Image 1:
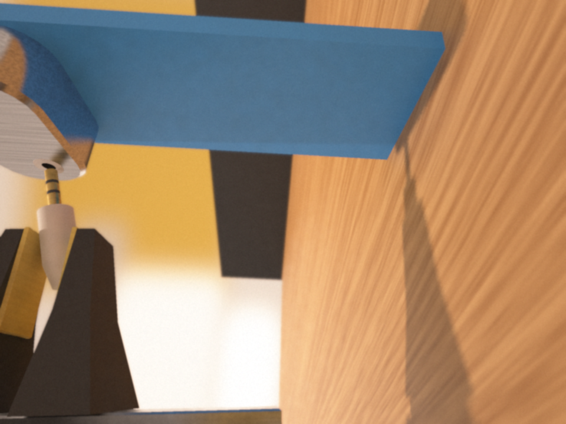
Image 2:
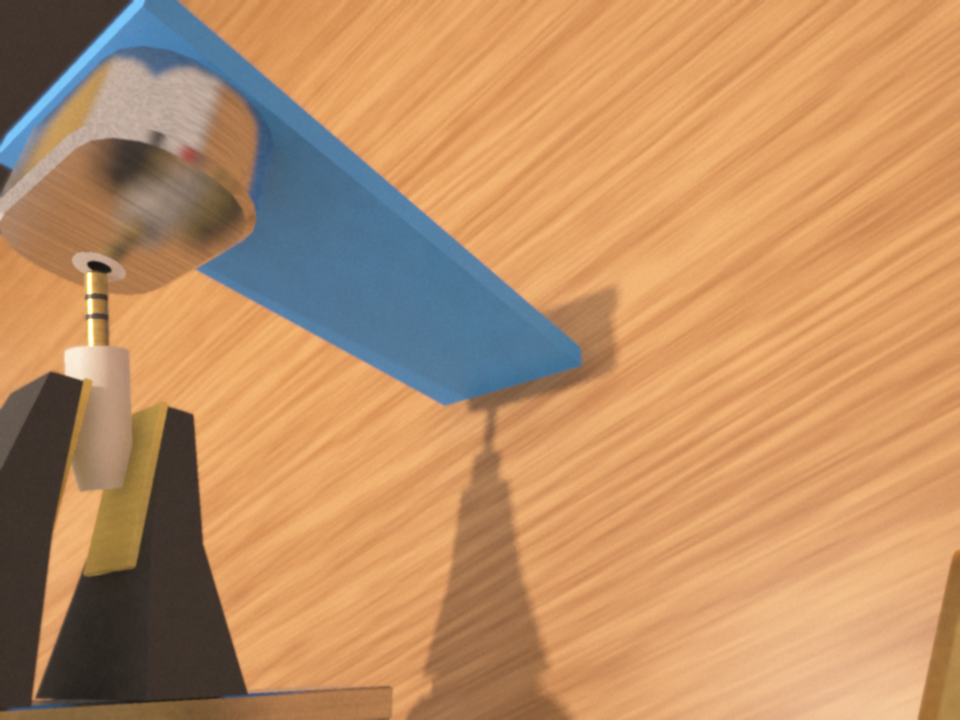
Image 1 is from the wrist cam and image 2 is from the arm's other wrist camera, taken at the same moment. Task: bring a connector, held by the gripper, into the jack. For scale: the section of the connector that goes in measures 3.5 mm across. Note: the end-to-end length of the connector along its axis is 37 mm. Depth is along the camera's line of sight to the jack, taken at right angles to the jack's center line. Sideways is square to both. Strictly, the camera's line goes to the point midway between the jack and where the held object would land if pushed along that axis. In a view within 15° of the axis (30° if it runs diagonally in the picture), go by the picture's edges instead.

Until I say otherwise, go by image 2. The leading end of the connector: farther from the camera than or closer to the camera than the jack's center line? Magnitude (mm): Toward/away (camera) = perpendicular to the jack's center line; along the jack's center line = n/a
Farther, 1.2 mm
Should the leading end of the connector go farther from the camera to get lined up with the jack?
No
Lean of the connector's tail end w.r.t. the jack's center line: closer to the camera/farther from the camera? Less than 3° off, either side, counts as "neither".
Farther
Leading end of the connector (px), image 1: (50, 170)
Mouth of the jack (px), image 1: (48, 166)
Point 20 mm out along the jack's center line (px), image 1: (26, 226)
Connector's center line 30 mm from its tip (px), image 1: (61, 262)
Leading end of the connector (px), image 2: (96, 272)
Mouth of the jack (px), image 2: (99, 267)
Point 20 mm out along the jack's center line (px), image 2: (62, 369)
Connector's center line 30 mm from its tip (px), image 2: (100, 445)
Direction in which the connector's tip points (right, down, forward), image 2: [-0.12, -0.98, 0.16]
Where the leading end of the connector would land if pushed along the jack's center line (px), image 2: (97, 270)
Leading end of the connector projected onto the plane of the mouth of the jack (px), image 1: (51, 168)
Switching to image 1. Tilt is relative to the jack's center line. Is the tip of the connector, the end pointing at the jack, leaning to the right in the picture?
No
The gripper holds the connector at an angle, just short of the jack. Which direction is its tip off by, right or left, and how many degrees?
Left, 19 degrees
